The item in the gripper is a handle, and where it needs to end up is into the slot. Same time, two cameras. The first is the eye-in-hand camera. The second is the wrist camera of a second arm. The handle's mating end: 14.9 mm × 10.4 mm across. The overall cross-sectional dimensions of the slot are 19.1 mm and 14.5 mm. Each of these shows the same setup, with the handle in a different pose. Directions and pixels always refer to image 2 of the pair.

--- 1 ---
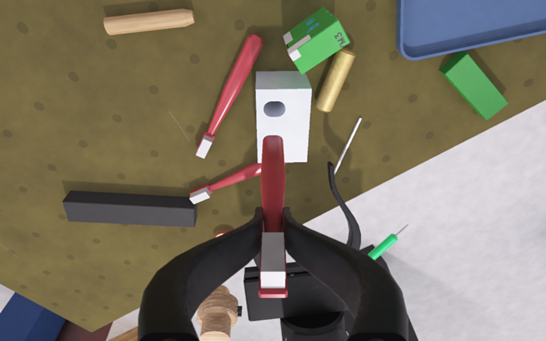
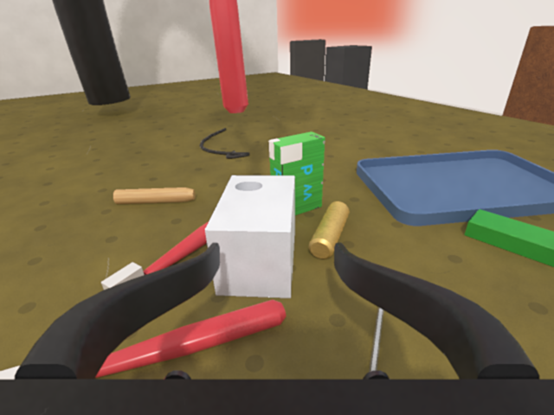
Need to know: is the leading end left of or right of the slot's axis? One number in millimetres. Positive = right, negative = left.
-3.6
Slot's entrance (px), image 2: (248, 186)
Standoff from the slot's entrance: 50.0 mm

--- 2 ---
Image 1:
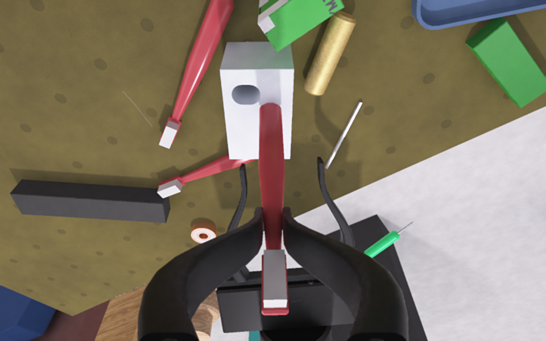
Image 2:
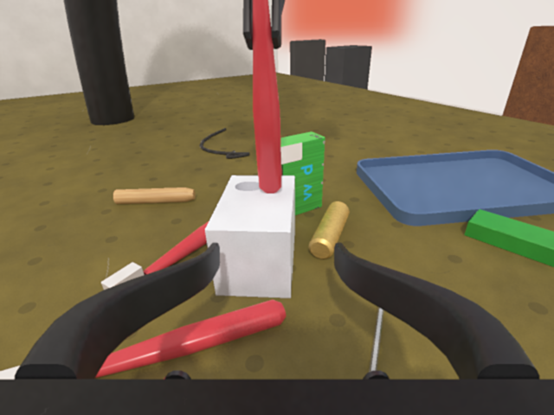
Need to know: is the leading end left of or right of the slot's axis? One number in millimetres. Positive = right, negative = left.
14.3
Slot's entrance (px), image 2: (248, 186)
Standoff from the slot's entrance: 0.7 mm

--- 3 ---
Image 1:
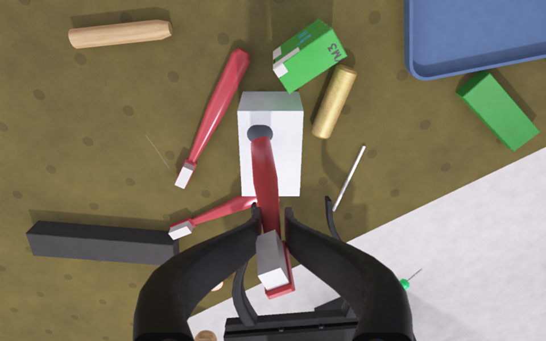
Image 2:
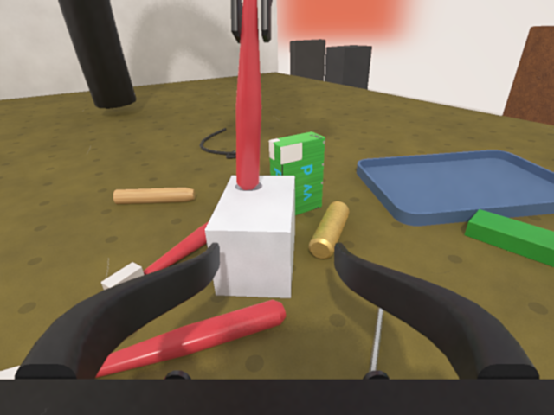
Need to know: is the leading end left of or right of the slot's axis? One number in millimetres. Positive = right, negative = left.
-0.8
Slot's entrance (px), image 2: (248, 186)
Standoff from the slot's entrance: 1.3 mm

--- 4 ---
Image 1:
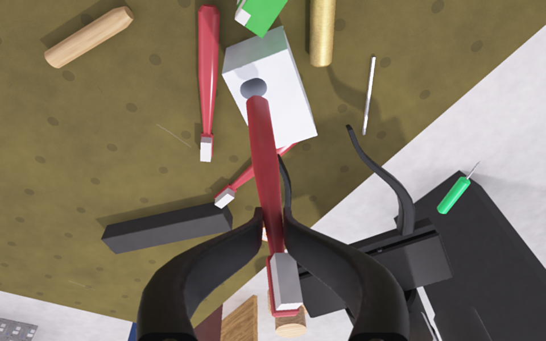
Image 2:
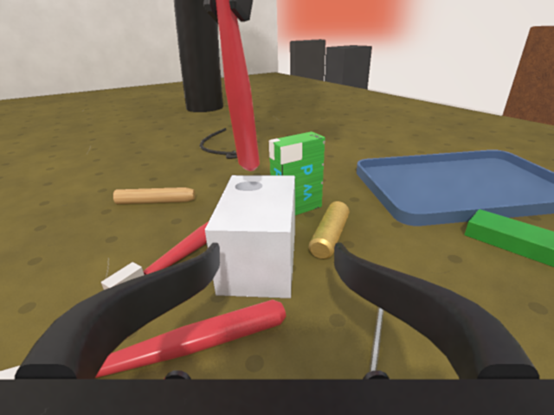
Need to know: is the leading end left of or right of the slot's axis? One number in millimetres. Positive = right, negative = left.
1.6
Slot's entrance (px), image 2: (248, 186)
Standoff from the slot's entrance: 14.0 mm
